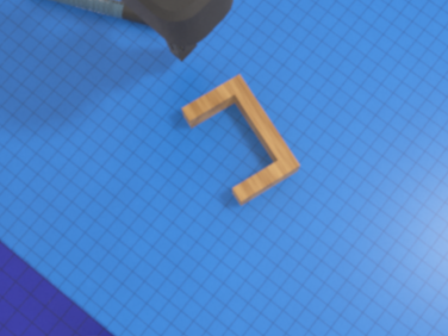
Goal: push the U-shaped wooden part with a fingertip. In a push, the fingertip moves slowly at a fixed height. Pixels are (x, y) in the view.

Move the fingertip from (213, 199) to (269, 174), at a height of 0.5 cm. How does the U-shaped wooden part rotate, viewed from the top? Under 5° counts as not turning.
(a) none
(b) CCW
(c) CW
b
